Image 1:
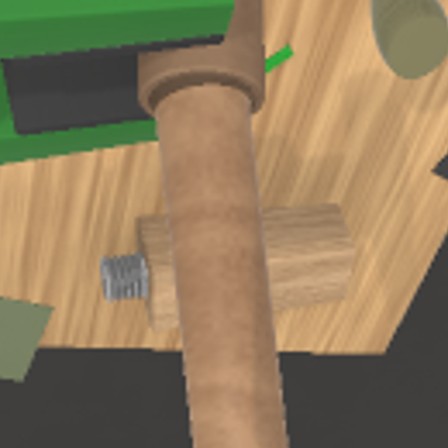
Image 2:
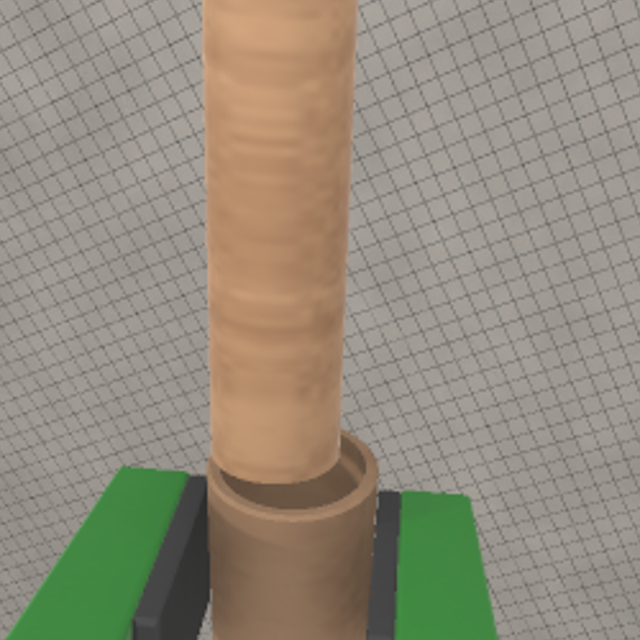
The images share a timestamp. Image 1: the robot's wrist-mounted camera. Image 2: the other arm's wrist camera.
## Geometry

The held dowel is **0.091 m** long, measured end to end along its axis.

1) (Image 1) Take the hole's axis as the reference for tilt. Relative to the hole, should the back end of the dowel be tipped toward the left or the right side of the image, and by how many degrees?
Toward the left side, 5 degrees

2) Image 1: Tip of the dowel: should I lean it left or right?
Right.

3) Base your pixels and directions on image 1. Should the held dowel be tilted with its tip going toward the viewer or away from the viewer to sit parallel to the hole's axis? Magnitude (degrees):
0 deg

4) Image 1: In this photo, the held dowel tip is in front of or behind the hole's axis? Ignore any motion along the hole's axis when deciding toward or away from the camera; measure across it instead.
In front

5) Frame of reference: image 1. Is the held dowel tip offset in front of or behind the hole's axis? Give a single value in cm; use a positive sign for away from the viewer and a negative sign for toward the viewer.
-0.2
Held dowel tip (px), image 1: [202, 108]
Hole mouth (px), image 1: [202, 101]
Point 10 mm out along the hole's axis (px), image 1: [204, 178]
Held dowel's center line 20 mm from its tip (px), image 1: [219, 262]
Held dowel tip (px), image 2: [275, 450]
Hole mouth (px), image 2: [293, 464]
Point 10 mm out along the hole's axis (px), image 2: [294, 377]
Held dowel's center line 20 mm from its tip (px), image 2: [277, 254]
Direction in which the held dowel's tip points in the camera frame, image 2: [-0.07, 0.86, 0.51]
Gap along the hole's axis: 0.2 cm
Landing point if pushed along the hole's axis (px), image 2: [275, 464]
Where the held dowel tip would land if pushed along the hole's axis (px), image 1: [201, 95]

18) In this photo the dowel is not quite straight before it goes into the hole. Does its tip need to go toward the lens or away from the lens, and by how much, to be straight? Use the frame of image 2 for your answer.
Away from the lens, 5°

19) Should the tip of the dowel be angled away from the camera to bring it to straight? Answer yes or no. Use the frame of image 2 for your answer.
yes
